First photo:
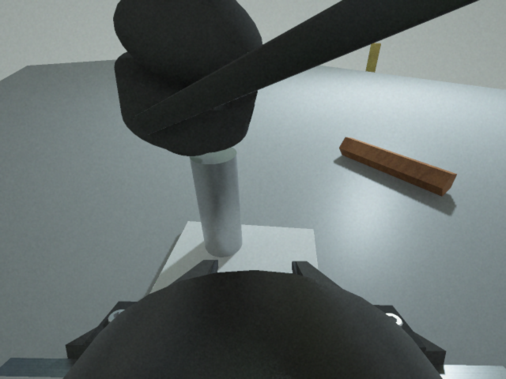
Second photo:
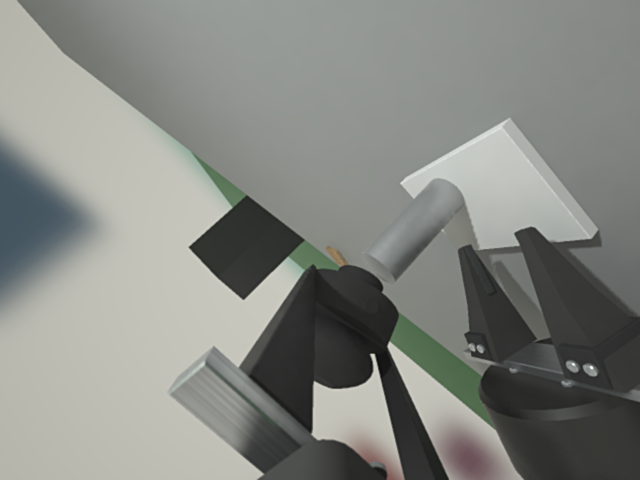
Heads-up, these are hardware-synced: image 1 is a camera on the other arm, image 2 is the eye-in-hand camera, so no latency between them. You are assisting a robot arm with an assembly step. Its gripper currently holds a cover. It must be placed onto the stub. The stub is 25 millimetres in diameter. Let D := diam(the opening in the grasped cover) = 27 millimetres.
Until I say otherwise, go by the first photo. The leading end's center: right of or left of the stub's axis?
Left
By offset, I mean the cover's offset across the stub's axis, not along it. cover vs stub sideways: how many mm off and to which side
11.8 mm, left
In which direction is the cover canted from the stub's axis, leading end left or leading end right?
Left
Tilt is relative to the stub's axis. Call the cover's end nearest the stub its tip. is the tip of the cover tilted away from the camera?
yes
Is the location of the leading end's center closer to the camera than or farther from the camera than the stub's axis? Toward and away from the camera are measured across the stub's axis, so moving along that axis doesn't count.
Farther
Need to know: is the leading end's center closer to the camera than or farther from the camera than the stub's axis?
Farther
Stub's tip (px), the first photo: (213, 153)
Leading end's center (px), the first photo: (187, 138)
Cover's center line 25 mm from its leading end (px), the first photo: (190, 92)
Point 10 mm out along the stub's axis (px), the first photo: (211, 135)
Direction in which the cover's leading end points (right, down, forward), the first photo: [-0.23, 0.68, 0.70]
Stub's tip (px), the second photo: (377, 268)
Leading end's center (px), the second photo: (360, 279)
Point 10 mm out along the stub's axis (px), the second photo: (366, 281)
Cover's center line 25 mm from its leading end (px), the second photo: (343, 314)
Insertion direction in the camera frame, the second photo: [0.69, -0.69, 0.22]
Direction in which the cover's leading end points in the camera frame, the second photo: [0.45, -0.77, 0.45]
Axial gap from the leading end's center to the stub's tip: 8.6 mm
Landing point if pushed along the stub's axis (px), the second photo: (369, 269)
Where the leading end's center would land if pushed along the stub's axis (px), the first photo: (190, 153)
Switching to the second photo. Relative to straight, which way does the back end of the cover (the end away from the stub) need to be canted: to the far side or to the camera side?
Far side
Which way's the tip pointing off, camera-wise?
Away from the camera.
